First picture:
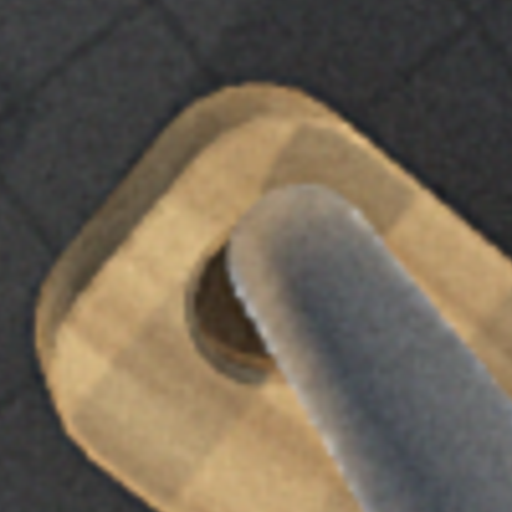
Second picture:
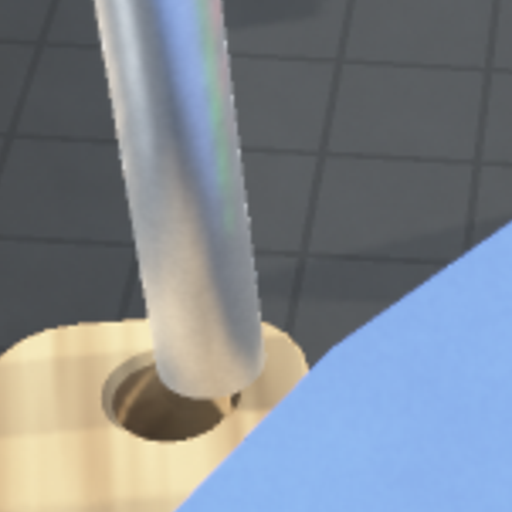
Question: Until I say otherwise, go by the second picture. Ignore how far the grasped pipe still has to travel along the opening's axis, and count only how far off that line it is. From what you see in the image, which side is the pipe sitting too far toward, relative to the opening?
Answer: The right

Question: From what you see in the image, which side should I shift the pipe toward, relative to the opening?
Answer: The left

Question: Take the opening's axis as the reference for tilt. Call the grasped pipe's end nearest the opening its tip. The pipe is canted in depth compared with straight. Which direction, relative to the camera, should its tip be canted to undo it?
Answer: Toward the camera

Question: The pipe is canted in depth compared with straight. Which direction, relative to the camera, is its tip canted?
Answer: Away from the camera

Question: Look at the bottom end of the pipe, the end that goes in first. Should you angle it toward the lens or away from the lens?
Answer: toward

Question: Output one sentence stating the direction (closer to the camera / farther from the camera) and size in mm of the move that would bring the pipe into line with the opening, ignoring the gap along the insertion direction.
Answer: Move it 1.7 mm closer to the camera.

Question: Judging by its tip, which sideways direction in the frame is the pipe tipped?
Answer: Right
